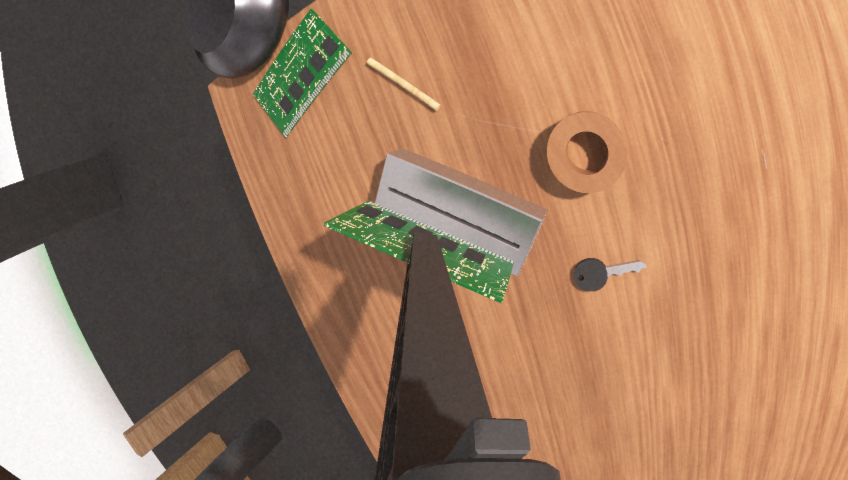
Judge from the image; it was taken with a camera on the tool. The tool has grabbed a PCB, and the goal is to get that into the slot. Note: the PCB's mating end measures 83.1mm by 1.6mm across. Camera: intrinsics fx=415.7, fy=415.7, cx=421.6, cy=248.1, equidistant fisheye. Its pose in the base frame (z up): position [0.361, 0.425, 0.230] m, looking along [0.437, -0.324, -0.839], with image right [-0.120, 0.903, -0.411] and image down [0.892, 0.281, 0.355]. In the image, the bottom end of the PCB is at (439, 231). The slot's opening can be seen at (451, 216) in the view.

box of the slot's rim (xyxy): [389, 187, 517, 248]
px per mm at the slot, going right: 1.7
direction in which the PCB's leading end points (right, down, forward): [0.30, -0.30, 0.90]
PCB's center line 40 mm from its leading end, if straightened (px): (404, 260)
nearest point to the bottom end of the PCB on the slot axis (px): (435, 229)
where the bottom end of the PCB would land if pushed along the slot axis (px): (454, 218)
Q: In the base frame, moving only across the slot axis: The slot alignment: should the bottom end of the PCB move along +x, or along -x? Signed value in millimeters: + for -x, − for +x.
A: 0
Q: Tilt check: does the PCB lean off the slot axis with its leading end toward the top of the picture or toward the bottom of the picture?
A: down
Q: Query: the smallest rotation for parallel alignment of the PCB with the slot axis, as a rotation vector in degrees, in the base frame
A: [6, 5, 0]
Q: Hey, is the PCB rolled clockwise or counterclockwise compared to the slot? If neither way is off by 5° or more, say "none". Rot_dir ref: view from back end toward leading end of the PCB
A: none
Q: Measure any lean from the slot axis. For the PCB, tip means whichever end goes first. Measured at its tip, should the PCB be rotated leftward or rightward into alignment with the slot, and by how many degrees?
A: Rightward, 6.8°
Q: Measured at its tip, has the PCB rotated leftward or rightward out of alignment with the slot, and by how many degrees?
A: Leftward, 6.8°
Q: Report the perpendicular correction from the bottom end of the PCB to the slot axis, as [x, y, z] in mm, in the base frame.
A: [-0.3, -2.2, 0.0]
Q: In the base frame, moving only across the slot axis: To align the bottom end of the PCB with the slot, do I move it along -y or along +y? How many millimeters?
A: -y, 2 mm
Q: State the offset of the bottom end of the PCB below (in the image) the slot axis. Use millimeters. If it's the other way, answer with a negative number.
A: +1
